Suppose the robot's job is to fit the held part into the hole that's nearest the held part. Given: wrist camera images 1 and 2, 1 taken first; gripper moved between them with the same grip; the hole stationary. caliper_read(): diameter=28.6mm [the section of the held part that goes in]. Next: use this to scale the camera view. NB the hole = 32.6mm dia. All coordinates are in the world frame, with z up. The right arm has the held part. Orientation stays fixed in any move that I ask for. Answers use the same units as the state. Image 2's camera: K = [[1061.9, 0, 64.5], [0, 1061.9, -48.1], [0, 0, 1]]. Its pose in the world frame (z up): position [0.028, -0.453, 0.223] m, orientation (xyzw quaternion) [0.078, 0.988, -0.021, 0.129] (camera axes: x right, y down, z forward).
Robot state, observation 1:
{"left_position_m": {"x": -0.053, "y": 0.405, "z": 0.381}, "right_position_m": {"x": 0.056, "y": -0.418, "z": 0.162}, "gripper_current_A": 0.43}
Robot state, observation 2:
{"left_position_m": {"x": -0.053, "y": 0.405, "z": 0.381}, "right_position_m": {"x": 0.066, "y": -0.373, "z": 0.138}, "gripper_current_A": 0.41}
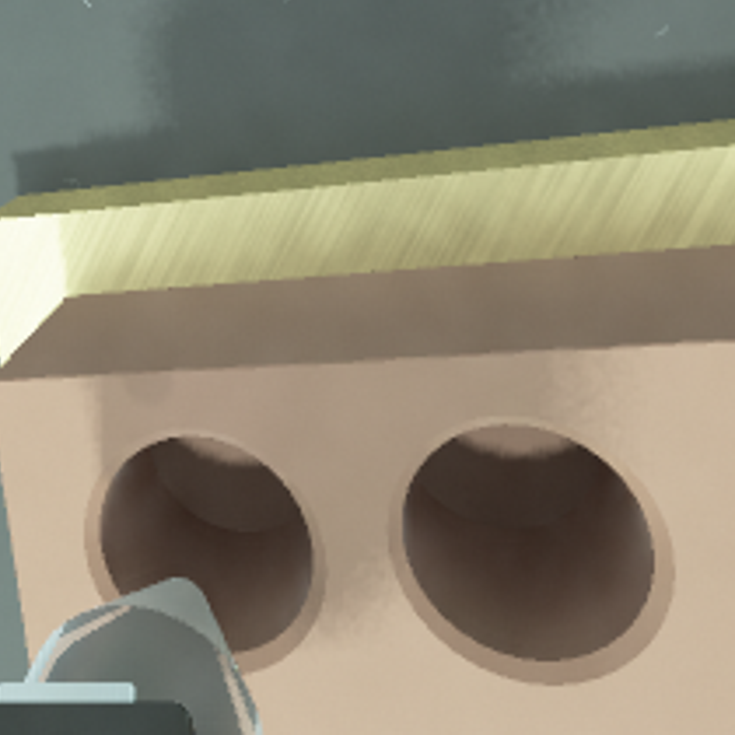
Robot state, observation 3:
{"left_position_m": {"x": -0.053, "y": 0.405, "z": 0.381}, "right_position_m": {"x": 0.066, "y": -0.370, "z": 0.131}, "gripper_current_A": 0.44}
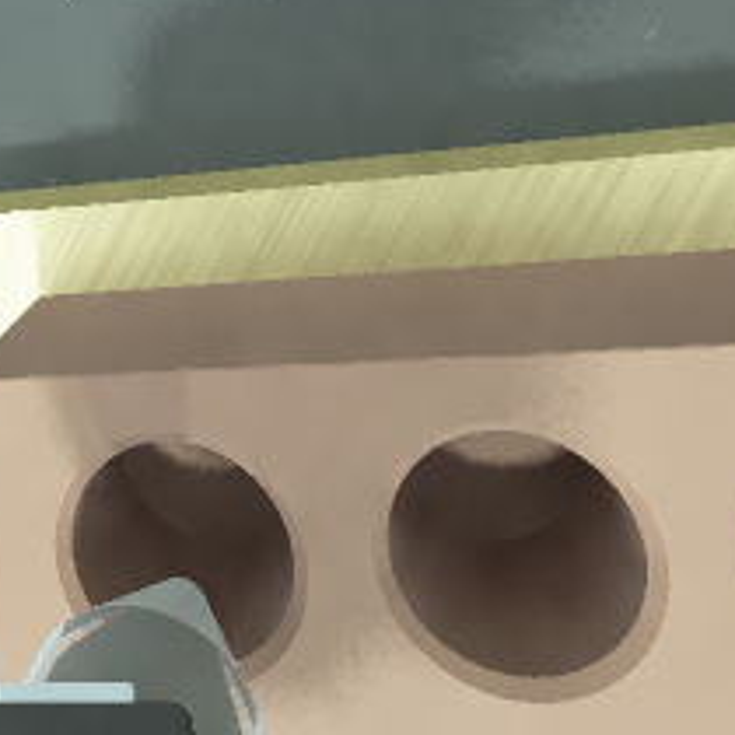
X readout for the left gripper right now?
-0.053
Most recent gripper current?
0.44 A
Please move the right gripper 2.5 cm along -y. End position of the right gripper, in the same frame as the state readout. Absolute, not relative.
{"x": 0.066, "y": -0.395, "z": 0.131}
